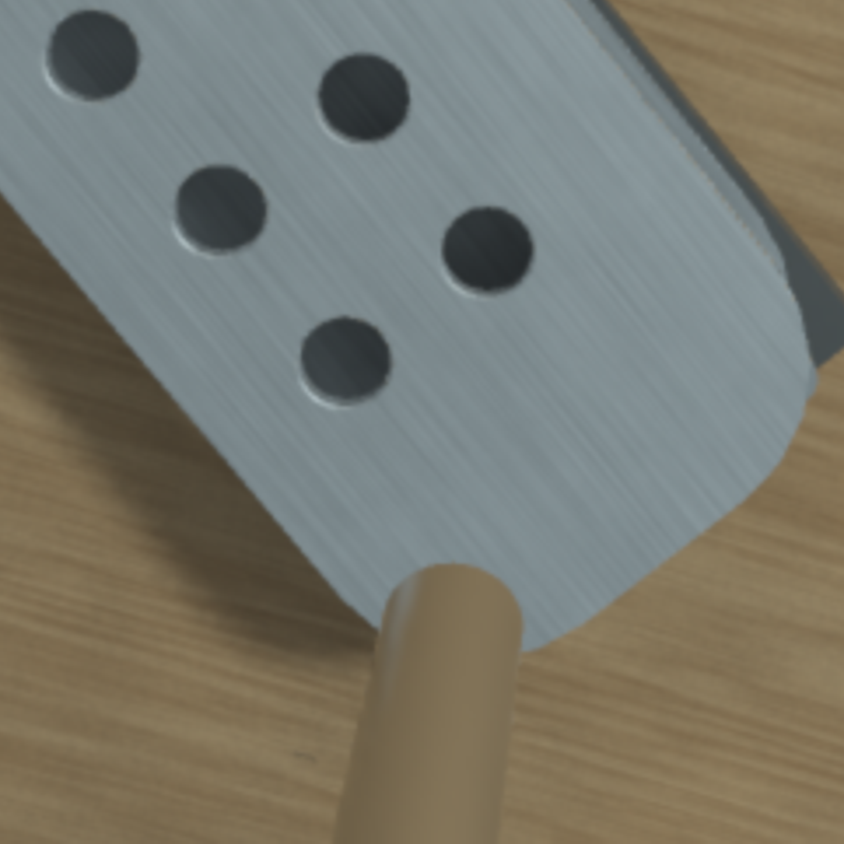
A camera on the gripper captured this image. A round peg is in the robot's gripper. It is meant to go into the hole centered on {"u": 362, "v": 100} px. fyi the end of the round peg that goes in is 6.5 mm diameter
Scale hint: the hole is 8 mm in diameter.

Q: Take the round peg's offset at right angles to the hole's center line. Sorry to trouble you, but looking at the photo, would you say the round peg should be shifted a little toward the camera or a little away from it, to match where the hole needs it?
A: toward
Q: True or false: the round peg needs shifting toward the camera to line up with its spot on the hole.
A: True
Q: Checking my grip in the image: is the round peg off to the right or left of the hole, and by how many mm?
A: Right, 14.0 mm
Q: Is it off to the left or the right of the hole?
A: right
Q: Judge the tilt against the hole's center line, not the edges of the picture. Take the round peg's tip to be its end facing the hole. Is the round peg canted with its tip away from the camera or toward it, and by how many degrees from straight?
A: Tip toward the camera, 8°
